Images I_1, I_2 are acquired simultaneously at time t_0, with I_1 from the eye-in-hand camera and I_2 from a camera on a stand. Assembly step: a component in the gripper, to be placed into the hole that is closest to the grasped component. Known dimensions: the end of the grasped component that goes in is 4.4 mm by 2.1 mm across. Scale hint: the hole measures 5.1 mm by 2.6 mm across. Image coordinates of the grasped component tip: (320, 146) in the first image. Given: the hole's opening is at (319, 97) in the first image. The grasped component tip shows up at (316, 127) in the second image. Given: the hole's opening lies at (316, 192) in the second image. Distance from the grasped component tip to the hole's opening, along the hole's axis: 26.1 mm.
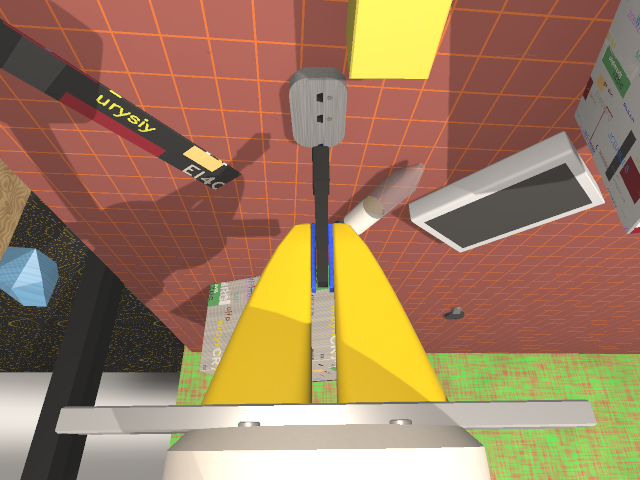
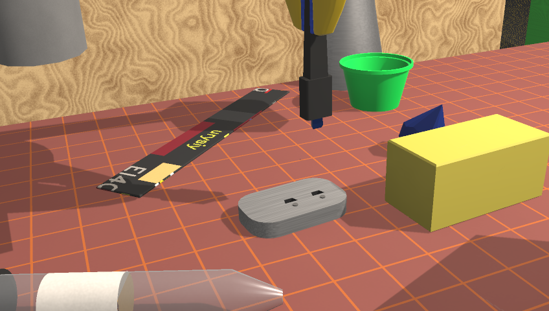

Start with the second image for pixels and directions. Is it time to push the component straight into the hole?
Yes. It's lined up and straight, so push it straight in.
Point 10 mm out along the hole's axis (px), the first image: (319, 115)
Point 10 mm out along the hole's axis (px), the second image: (316, 168)
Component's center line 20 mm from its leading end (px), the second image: (315, 73)
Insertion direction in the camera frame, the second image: [0.04, 0.91, 0.40]
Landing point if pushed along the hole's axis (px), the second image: (316, 192)
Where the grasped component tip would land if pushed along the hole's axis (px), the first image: (319, 97)
